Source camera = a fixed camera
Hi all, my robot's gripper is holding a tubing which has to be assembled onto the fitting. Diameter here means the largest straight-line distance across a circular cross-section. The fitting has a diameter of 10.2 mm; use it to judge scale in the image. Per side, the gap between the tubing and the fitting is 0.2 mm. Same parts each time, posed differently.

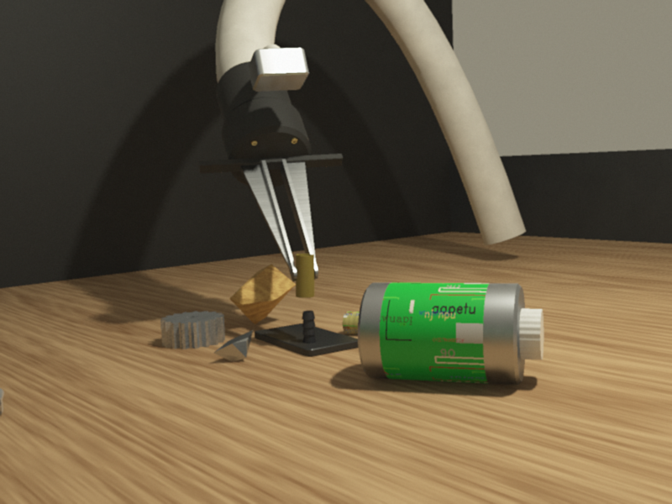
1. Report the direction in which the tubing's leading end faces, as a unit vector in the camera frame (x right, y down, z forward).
[0.00, 1.00, 0.09]

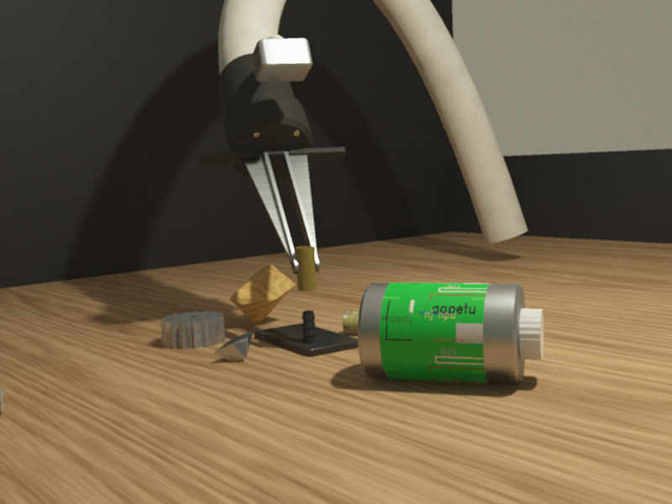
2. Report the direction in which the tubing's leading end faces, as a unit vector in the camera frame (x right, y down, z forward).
[0.04, 0.99, 0.10]

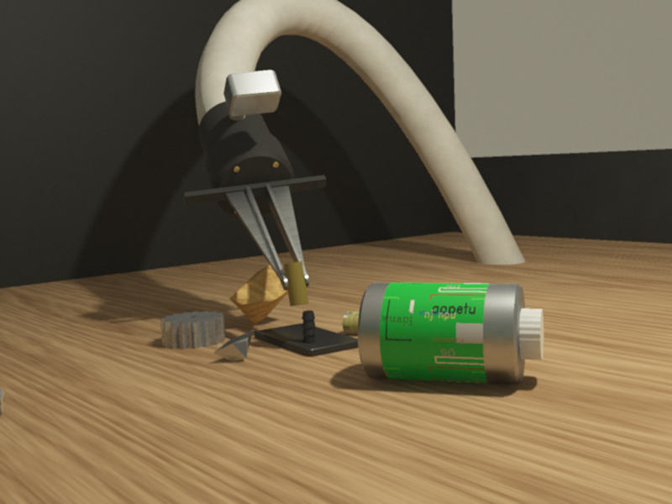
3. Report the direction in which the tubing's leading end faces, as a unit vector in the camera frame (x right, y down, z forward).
[0.16, 0.99, -0.04]

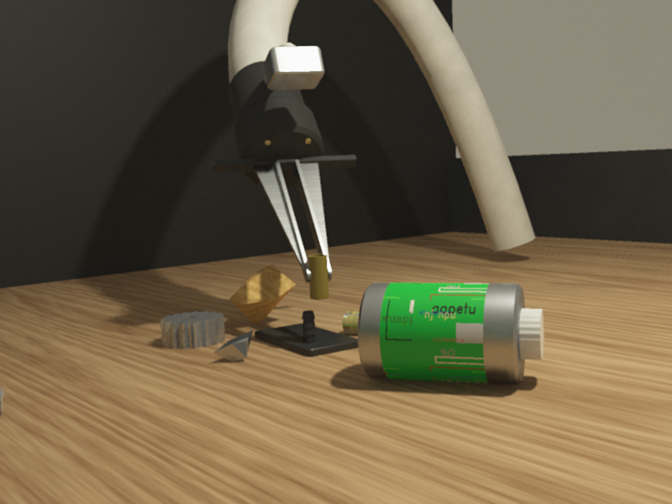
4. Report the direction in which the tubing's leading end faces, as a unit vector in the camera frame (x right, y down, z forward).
[0.04, 0.99, 0.14]

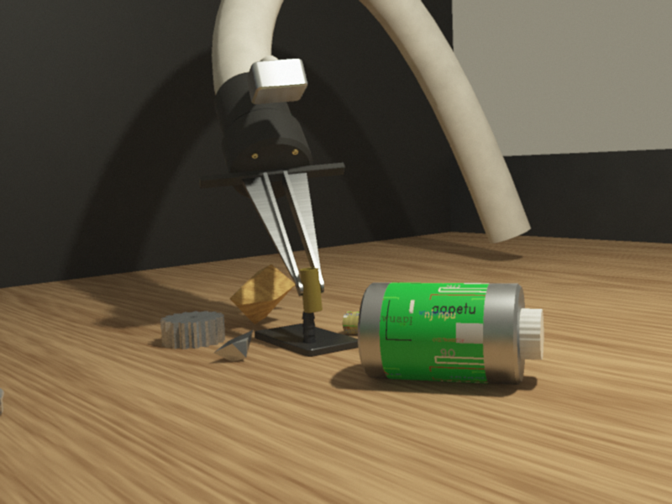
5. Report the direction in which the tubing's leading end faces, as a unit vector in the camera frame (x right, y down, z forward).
[0.09, 0.99, 0.12]
